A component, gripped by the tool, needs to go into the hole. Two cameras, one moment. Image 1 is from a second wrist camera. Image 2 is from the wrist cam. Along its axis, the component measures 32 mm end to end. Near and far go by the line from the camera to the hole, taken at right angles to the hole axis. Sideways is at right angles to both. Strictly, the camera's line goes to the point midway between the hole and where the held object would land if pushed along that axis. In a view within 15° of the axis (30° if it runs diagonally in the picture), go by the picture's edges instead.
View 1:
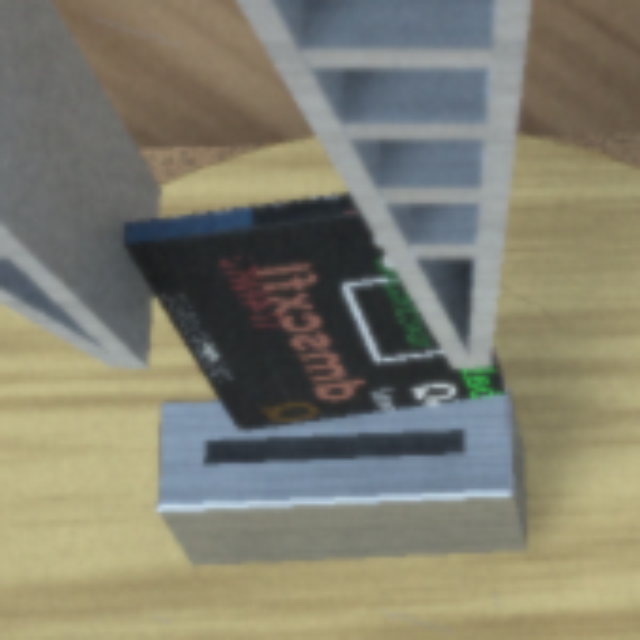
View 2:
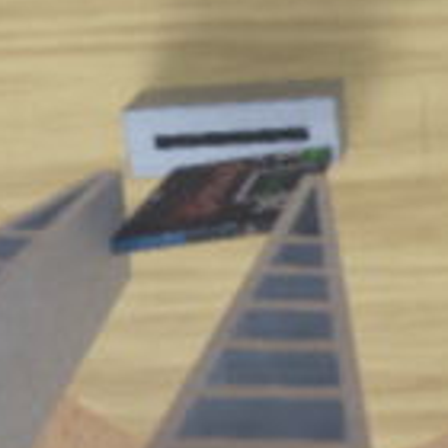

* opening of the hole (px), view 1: (335, 446)
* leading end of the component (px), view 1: (372, 403)
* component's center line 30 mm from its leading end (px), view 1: (289, 226)
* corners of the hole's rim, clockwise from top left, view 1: (204, 440), (465, 429), (465, 453), (204, 464)
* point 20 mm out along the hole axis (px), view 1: (291, 345)
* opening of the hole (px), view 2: (231, 138)
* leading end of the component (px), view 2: (254, 161)
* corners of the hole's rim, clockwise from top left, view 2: (152, 135), (308, 125), (310, 141), (154, 150)
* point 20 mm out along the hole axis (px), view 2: (206, 176)
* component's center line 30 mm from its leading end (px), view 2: (206, 230)
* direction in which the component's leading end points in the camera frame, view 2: [-0.01, -0.27, 0.96]
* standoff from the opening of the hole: 1.06 cm
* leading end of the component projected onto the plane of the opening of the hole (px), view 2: (265, 142)
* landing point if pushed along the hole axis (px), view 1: (391, 454)
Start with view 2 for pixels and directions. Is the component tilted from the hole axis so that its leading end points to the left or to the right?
right
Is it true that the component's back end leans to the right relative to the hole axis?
no
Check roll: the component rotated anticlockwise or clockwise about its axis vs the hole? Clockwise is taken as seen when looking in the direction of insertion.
anticlockwise
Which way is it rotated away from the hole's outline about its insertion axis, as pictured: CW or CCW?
CCW
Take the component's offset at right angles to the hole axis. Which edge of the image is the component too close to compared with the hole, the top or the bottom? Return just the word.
bottom
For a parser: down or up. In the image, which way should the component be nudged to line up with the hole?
up
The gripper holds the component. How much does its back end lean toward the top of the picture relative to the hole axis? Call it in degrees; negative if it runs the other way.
0
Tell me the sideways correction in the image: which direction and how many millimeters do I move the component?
Left, 5.3 mm
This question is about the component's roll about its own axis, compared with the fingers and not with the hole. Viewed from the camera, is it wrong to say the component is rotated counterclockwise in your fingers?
No
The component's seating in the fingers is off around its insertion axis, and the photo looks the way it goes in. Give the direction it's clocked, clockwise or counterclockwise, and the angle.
counterclockwise, 9°
